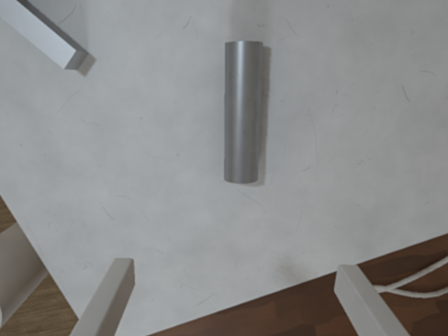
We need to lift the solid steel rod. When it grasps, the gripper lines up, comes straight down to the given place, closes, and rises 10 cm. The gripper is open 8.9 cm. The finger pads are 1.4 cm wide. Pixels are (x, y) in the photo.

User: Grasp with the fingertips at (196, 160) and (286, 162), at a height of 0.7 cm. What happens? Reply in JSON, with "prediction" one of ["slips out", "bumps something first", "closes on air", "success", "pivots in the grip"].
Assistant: {"prediction": "pivots in the grip"}
